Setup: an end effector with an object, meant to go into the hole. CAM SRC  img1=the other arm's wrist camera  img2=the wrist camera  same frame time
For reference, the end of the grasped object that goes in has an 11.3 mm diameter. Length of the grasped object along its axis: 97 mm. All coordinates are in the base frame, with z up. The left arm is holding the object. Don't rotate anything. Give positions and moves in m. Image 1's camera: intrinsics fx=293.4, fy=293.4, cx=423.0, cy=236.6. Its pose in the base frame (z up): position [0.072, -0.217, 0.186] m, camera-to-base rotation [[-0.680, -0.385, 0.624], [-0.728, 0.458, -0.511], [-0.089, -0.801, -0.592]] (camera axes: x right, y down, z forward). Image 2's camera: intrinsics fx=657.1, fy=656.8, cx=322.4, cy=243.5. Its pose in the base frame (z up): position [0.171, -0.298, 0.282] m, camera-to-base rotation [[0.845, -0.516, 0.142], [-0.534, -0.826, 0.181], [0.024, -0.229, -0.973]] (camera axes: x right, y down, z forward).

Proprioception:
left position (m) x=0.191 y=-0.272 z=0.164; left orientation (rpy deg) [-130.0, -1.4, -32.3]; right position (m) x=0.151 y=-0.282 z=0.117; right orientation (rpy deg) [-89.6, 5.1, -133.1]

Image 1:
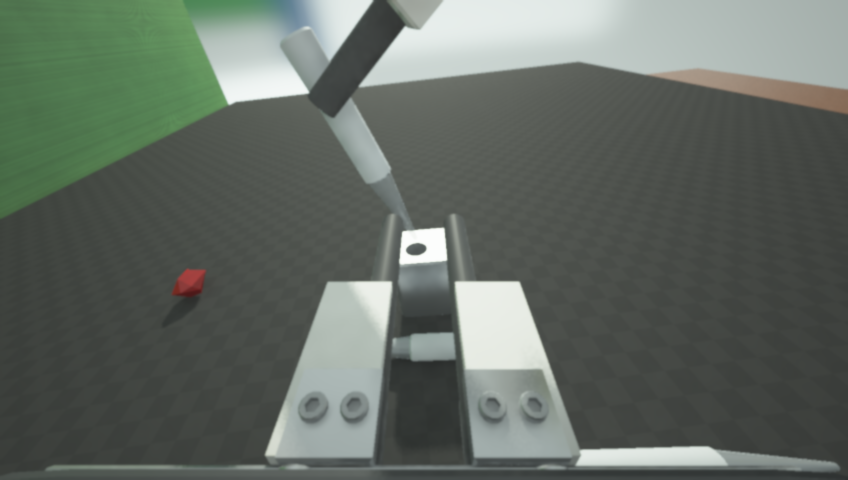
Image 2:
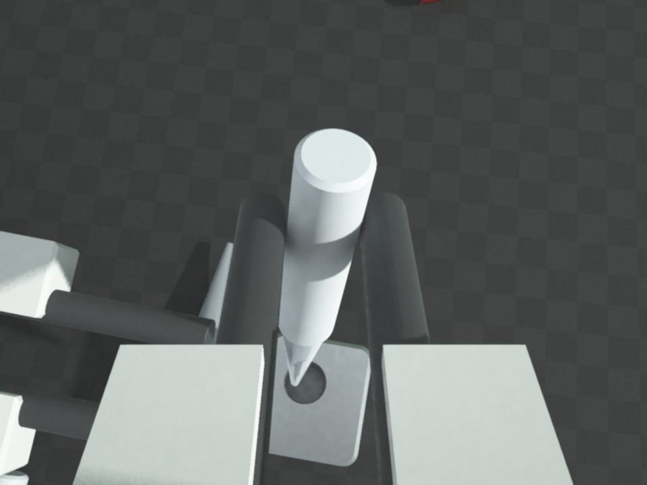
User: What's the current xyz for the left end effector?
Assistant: x=0.191 y=-0.272 z=0.164
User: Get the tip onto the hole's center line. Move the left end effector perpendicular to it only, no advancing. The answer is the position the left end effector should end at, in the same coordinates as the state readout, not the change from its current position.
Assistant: x=0.193 y=-0.273 z=0.164
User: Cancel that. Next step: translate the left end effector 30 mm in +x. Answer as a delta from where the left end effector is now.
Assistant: x=0.030 y=0.000 z=0.000
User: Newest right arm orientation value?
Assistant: [-89.6, 5.1, -133.1]
